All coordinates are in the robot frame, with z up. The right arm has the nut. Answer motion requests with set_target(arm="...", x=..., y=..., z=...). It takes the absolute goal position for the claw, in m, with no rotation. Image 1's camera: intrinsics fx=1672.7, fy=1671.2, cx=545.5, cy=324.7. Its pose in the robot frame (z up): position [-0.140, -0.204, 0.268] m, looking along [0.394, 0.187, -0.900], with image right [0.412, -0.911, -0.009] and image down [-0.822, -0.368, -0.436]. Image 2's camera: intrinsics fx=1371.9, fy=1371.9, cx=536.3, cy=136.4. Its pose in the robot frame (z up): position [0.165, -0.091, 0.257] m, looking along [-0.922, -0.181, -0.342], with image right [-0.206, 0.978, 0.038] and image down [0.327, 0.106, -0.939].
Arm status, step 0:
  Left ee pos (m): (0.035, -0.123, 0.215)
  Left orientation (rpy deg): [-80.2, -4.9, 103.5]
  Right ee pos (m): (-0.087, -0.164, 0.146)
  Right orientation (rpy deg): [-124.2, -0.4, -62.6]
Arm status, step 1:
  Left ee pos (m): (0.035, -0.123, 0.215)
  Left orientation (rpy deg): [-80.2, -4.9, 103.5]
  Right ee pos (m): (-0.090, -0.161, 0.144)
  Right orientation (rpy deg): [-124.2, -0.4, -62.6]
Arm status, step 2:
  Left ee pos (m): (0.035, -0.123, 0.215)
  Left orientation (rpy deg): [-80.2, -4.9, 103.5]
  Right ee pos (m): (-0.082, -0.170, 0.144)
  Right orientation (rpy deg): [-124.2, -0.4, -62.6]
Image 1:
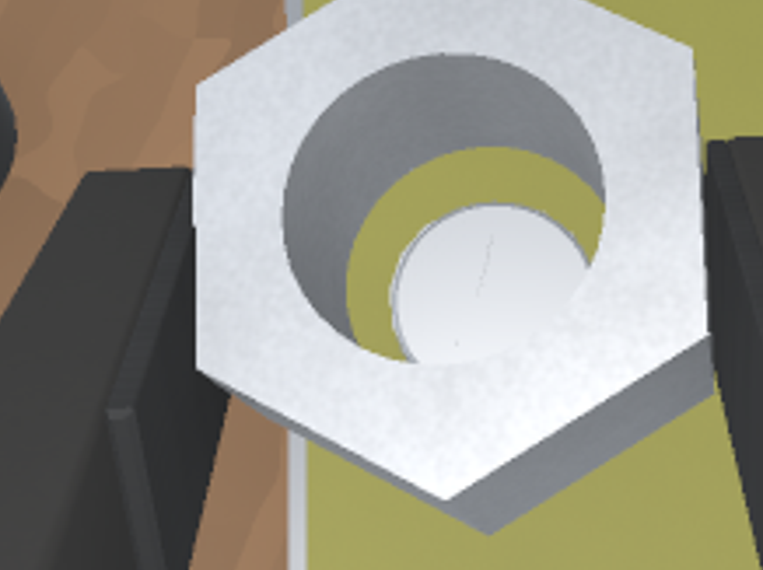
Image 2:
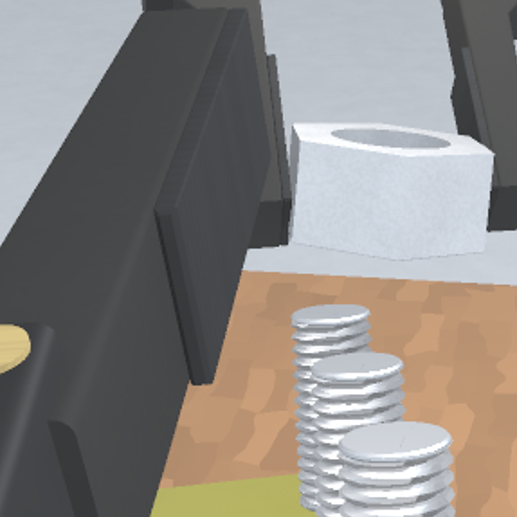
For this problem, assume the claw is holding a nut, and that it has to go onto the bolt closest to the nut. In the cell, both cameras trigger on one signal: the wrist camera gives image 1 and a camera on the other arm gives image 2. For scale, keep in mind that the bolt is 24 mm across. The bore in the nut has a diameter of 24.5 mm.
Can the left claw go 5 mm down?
set_target(arm="left", x=0.035, y=-0.123, z=0.210)
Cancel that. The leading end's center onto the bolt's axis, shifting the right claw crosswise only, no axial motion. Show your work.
Now at (-0.082, -0.170, 0.144)
Move by (0.005, 0.003, 0.002)
x: -0.082 + 0.005 = -0.077
y: -0.170 + 0.003 = -0.167
z: 0.144 + 0.002 = 0.146
So: set_target(arm="right", x=-0.077, y=-0.167, z=0.146)
